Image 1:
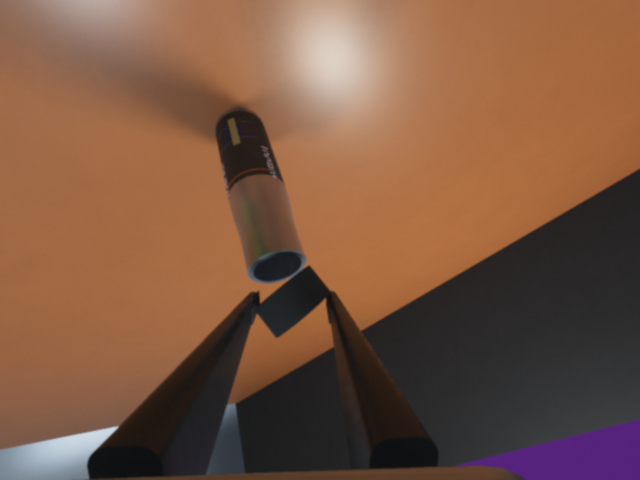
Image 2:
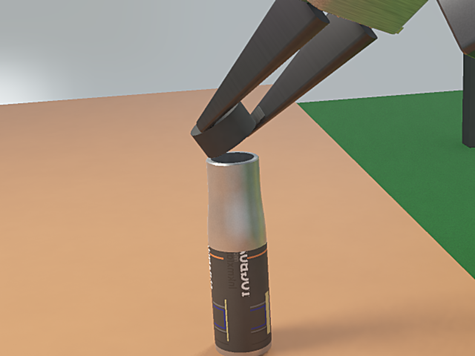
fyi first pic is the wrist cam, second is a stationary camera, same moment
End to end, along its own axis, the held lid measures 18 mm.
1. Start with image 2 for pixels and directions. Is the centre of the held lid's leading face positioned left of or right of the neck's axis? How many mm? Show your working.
Leading end at (231, 139), neck at (232, 157)
Gap along the axis ≈ 11.5 mm
Pushed straight on, it lands at (232, 157)
Its miss has a component of 0.3 px right
Scale that way ≈ 1.6 px/mm
Offset = 0.3 / 1.6 = 0.2 mm
=> right, 0.2 mm

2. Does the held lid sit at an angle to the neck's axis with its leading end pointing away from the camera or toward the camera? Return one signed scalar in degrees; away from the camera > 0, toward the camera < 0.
5

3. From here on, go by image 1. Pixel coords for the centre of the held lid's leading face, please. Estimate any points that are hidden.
(282, 286)

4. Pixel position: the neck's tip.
(278, 268)

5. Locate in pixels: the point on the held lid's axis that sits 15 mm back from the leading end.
(300, 309)

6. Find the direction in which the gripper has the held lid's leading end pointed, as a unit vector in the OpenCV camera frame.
[-0.63, -0.77, 0.08]

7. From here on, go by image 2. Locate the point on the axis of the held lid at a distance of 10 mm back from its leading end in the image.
(222, 127)

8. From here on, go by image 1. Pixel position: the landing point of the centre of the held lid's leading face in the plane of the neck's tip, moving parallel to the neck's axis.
(277, 268)

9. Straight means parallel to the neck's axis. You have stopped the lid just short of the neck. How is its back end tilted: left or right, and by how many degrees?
Right, 23°

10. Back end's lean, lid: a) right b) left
a
